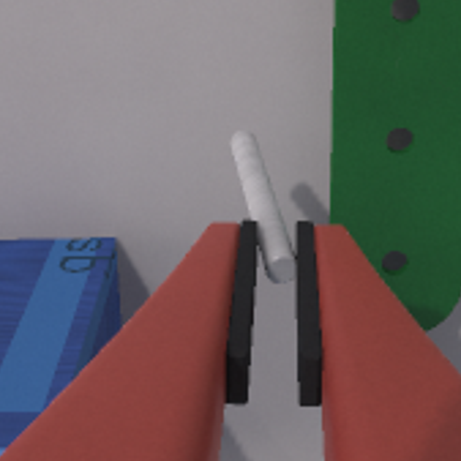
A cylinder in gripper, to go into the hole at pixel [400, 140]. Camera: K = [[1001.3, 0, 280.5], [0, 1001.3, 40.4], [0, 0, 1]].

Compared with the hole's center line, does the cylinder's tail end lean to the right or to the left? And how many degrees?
7.8 deg right
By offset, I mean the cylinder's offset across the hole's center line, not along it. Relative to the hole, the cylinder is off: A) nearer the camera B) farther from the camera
A
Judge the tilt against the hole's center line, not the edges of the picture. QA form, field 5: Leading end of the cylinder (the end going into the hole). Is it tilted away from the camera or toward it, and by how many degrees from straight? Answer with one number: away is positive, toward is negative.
-3.1°
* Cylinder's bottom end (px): (243, 141)
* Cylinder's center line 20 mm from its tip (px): (260, 197)
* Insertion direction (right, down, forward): [-0.01, -0.28, 0.96]
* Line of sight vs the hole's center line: 23.0 deg
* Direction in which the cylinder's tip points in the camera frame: [-0.16, -0.30, 0.94]
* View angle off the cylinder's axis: 24.6 deg
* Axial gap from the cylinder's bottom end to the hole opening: 1.21 cm
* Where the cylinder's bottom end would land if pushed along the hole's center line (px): (244, 115)
